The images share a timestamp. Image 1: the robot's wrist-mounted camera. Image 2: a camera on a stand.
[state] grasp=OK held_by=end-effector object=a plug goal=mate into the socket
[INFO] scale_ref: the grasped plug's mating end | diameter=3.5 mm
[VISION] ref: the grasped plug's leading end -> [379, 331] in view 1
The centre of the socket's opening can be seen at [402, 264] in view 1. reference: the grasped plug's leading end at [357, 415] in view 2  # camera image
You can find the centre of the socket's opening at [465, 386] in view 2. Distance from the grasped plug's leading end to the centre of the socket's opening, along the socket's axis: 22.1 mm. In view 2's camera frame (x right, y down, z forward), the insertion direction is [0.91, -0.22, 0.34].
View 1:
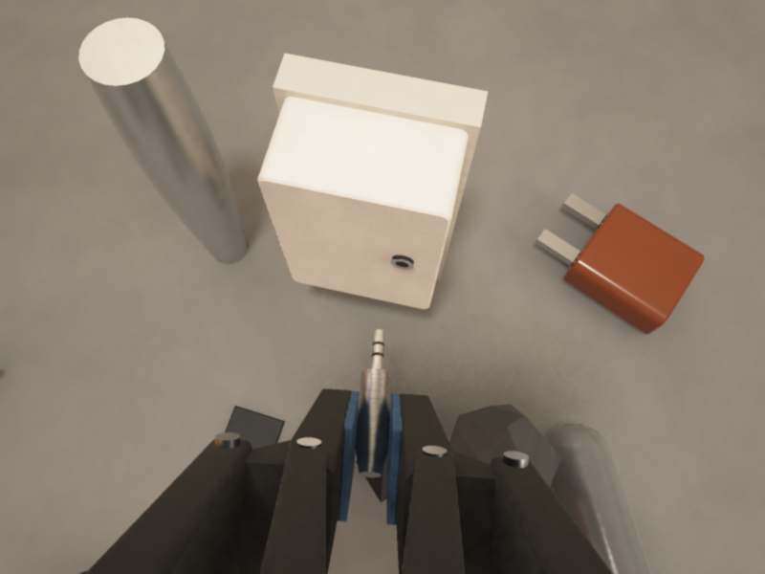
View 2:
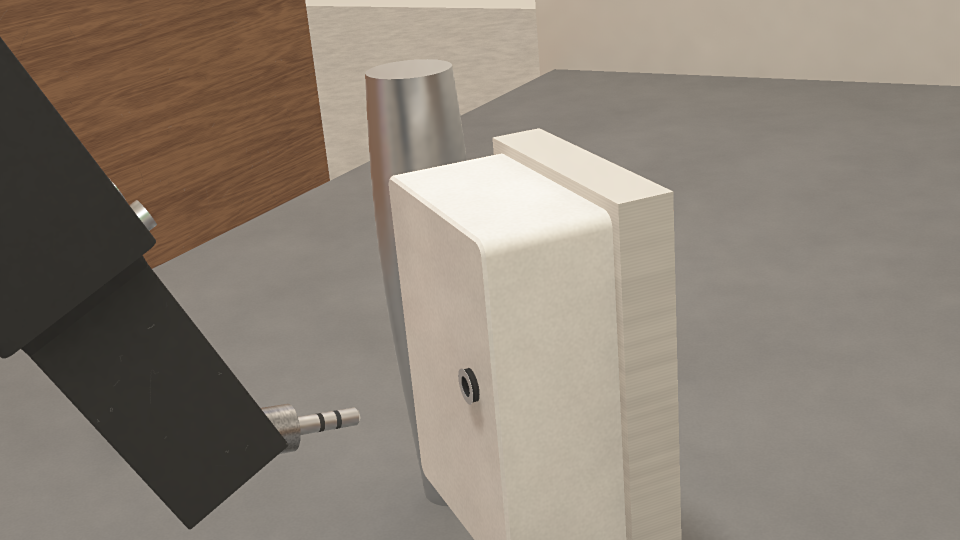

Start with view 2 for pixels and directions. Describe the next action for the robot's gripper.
Swing the plug's rear end 5° toward the bottom of the picture and 13° further from the camera, pivoting on its leading end. Shift the plug 2.4 mm nearer to the camera. Then slide it straight in.
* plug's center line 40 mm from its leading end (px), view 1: [370, 466]
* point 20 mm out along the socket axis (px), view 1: [388, 325]
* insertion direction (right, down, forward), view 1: [0.22, -0.91, 0.34]
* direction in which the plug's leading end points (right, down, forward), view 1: [0.06, -0.85, 0.52]
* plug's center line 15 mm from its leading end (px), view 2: [285, 428]
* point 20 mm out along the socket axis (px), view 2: [370, 412]
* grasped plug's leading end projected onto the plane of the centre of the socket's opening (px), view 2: [462, 387]
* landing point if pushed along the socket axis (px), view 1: [395, 264]
